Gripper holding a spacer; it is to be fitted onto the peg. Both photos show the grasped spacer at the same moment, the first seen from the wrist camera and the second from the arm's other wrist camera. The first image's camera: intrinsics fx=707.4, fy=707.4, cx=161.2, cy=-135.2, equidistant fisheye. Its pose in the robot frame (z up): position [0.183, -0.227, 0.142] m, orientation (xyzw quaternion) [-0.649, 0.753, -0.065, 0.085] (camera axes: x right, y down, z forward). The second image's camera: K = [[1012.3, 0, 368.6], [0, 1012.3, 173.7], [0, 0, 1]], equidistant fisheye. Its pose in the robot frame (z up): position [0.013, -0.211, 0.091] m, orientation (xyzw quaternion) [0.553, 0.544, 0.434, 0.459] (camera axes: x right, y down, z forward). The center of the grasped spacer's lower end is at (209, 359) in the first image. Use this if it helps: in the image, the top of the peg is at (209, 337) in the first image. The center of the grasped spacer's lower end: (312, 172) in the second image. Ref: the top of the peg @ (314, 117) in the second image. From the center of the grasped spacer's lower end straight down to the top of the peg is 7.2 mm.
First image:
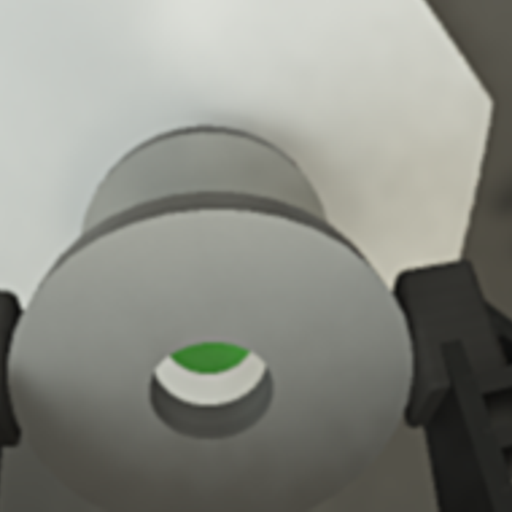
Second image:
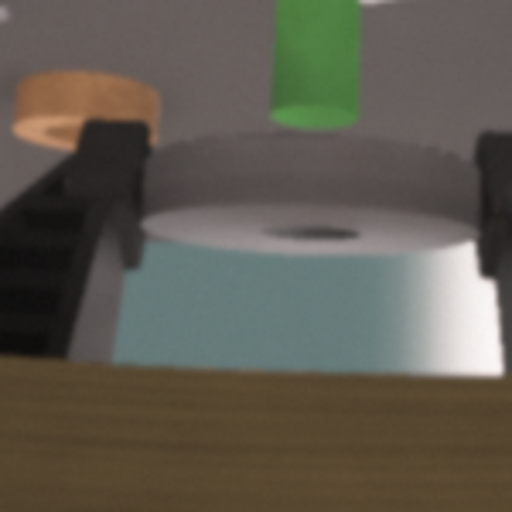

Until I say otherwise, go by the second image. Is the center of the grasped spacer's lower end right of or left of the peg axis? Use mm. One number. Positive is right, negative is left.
0.0
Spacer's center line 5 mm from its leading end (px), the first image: (210, 379)
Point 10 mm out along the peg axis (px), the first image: (210, 374)
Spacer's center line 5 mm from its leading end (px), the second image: (311, 209)
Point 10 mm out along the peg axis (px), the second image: (311, 192)
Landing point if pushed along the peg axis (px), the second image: (314, 118)
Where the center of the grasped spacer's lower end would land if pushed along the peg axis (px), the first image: (208, 334)
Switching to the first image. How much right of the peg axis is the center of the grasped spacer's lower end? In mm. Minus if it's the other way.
0.0
